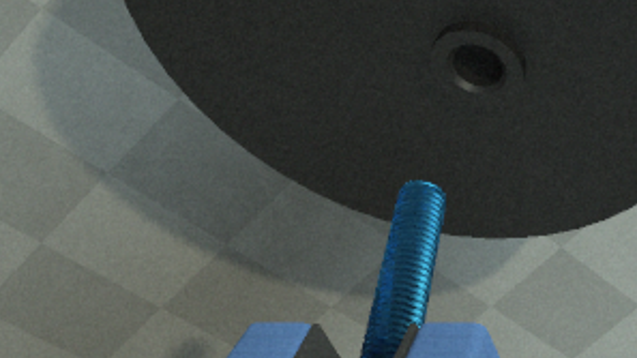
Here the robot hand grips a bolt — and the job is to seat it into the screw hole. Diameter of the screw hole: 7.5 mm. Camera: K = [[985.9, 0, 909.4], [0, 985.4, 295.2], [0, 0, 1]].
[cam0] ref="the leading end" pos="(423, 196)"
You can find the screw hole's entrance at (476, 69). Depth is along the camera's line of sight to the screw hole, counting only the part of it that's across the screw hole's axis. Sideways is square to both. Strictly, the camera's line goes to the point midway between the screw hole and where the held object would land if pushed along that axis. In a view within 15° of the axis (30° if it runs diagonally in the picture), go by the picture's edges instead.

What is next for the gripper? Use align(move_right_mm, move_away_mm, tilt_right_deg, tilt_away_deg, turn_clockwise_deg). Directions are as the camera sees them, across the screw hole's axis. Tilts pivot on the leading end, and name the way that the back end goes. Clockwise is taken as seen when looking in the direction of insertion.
align(0.6, 1.4, -5, 4, 0)
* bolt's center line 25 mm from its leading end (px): (395, 329)
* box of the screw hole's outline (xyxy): [451, 49, 501, 89]
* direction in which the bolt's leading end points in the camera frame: [-0.21, -0.70, 0.69]
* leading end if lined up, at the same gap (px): (425, 205)
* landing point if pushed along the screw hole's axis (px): (475, 61)
